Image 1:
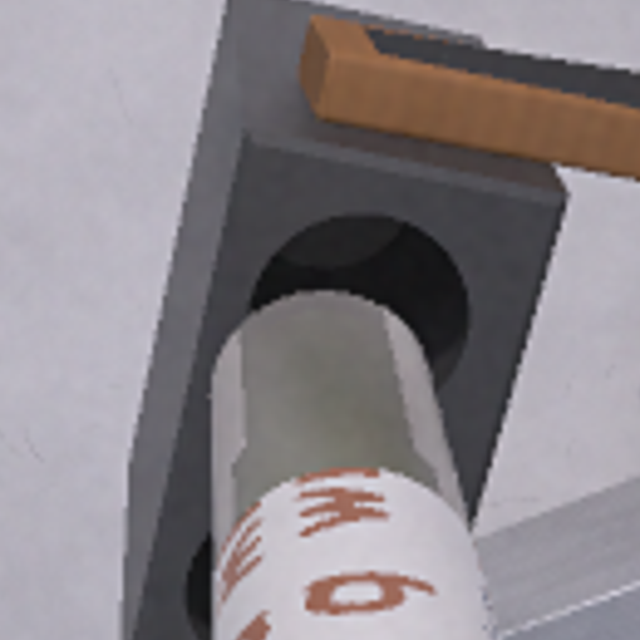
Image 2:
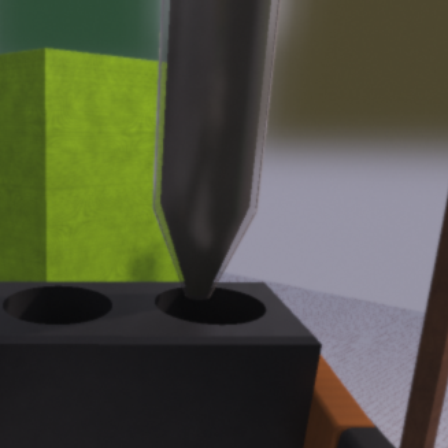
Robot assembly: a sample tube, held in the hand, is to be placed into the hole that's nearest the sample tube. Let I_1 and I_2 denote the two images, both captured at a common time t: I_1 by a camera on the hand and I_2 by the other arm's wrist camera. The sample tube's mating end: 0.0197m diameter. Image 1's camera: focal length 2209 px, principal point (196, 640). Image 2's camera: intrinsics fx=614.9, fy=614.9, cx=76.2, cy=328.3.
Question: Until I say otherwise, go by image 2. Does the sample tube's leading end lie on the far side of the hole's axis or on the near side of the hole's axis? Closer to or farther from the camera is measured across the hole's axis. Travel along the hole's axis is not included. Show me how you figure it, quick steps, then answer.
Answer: Image 2: leading end at (197, 295), hole at (209, 304)
Image 1: leading end at (311, 328), hole at (358, 321)
Let g be the gap along the axis, d the offset away from image 2's camera, and s the offset to the right in image 2
s ≈ -2.5 mm
In image 2 it looks 1.5 mm out along the axis: 0.94 g + 0.34 d = 1.5
In image 1 it looks -4.6 mm across the axis (right is positive): -0.78 d + 0.63 s = -4.6
Solving: g = 0.2 mm, d = 3.9 mm
=> Far side
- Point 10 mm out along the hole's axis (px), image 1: (366, 357)
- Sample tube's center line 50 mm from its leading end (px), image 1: (342, 552)
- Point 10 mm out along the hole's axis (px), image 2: (214, 254)
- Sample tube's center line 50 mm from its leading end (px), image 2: (218, 20)
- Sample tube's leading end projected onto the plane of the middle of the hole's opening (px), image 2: (197, 296)
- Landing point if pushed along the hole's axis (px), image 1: (311, 328)
